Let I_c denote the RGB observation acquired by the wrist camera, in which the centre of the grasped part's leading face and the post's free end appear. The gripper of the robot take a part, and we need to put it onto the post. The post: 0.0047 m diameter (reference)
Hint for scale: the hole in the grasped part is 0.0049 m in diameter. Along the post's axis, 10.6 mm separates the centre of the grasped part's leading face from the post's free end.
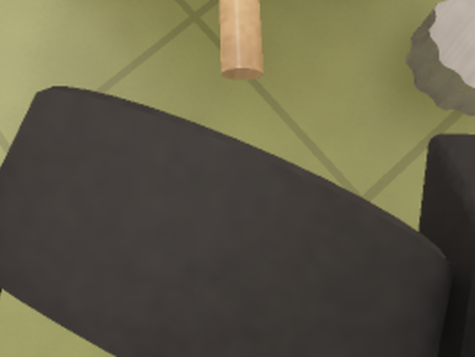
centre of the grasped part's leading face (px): (226, 177)
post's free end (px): (242, 74)
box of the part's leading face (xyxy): [39, 82, 454, 270]
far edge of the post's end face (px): (242, 80)
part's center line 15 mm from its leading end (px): (178, 316)
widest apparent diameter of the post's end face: 42 px
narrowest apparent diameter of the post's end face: 12 px
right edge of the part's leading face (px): (447, 270)
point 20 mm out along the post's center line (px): (249, 269)
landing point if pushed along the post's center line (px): (224, 85)
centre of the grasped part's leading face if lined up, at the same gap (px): (246, 171)

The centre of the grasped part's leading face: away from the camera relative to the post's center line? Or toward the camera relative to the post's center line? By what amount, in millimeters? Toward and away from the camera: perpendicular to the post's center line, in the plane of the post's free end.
away, 5 mm

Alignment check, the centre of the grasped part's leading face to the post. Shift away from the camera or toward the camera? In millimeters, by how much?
toward, 5 mm

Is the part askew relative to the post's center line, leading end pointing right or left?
right

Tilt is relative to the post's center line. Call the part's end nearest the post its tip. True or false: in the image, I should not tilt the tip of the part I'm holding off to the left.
False
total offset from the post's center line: 5 mm
